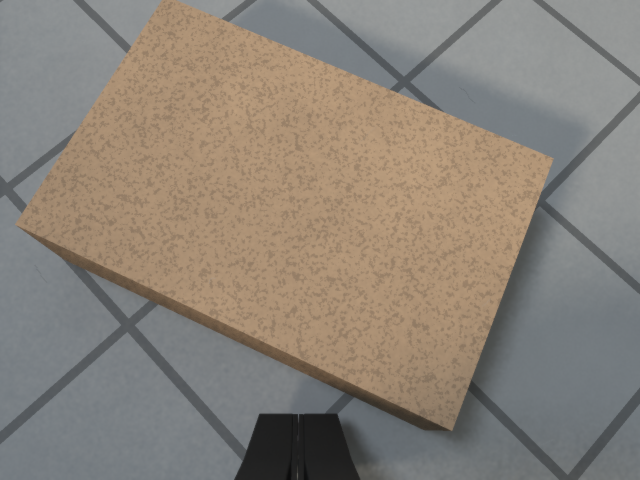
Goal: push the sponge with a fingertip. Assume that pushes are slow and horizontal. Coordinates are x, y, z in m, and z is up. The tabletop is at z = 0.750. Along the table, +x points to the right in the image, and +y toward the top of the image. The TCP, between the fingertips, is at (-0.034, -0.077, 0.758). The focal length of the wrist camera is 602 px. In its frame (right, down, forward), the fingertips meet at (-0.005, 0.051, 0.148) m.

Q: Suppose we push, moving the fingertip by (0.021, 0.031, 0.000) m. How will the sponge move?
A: It slides, and turns counterclockwise by about 20° (seen from above).
